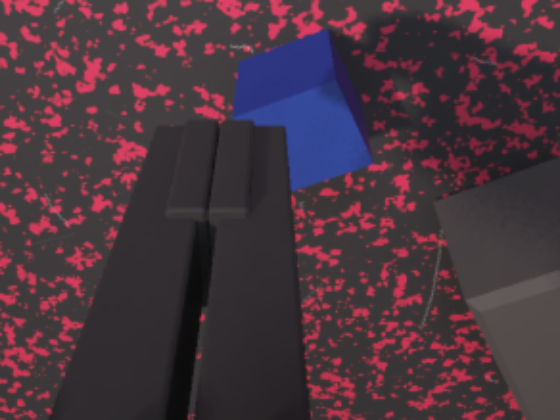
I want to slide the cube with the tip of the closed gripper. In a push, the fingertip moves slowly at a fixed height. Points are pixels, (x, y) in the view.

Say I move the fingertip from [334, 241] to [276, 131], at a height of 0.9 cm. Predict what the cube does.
It slides, and turns clockwise by about 30° (seen from above).
